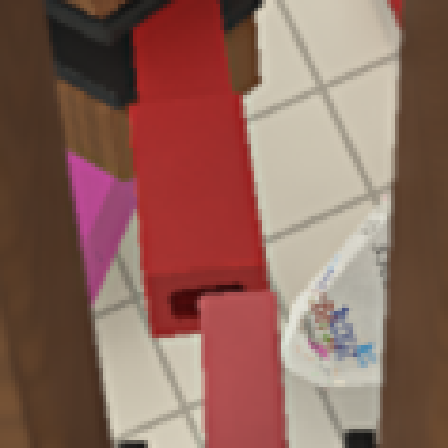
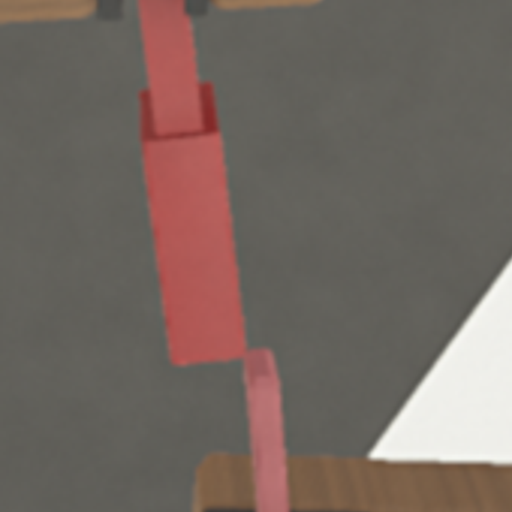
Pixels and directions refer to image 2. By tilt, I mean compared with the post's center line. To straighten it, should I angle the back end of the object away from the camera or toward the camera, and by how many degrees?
Away from the camera, 3 degrees
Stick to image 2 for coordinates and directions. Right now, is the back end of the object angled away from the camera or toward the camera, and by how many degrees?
Toward the camera, 3 degrees
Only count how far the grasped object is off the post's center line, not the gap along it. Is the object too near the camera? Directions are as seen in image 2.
Yes
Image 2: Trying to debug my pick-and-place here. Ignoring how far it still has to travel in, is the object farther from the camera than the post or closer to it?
Closer
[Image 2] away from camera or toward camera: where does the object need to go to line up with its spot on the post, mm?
away from camera, 3 mm
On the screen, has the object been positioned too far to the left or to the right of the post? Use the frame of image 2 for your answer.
It has been positioned too far to the left.
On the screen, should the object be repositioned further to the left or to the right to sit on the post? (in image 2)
It should be repositioned further to the right.
